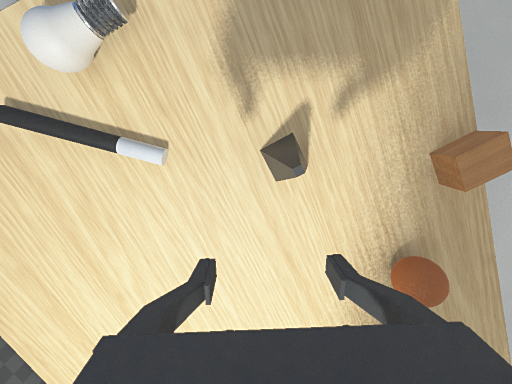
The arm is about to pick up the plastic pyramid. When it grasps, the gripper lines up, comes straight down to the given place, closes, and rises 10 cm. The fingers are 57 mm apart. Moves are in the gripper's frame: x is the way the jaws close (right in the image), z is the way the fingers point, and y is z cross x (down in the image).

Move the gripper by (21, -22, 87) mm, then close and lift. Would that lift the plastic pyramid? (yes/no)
no

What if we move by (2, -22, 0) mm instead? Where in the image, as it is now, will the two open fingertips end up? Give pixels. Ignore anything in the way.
(217, 228) and (332, 225)

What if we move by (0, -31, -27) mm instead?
(201, 236) and (353, 232)
